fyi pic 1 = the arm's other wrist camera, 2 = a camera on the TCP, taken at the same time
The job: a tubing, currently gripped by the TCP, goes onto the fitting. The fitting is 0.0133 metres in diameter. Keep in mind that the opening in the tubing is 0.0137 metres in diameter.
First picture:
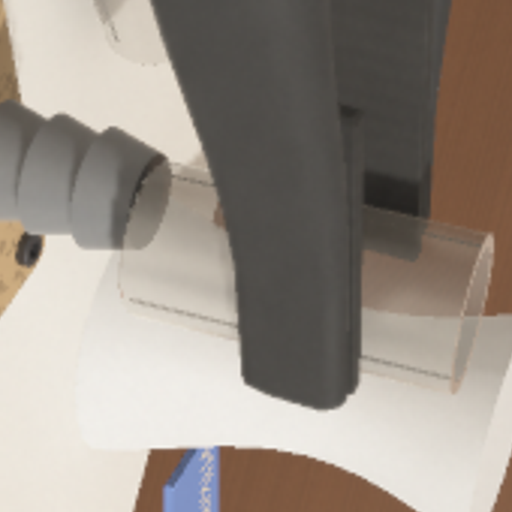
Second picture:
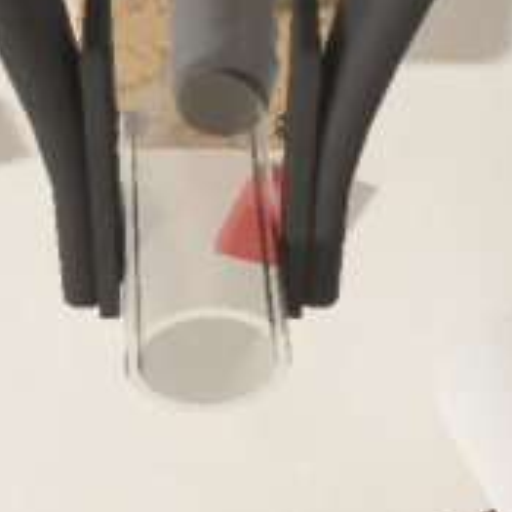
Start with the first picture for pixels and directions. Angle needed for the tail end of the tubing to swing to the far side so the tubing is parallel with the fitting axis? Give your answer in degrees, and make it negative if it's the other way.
-2
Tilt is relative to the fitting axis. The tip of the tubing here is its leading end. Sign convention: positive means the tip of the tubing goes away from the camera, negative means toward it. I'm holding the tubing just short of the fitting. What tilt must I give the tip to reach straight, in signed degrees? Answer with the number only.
2
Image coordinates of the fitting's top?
(150, 201)
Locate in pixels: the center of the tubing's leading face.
(150, 238)
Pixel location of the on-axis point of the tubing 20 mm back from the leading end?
(334, 281)
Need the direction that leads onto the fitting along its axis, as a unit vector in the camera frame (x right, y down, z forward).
[-0.94, -0.26, 0.23]
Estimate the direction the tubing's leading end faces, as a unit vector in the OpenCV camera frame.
[-0.95, -0.22, 0.19]
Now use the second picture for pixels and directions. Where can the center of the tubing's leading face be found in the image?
(192, 122)
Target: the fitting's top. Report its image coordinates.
(223, 103)
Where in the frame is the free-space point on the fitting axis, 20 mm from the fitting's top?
(224, 233)
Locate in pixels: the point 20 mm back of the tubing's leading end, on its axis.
(200, 253)
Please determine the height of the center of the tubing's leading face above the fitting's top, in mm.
2 mm
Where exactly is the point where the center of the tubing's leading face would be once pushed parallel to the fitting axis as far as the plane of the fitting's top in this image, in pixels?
(192, 113)
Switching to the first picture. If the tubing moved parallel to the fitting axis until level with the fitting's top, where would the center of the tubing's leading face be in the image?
(137, 234)
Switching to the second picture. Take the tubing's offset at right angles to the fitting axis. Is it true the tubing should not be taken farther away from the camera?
Yes
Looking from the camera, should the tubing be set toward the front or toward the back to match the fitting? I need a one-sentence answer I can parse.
It should be set toward the front.
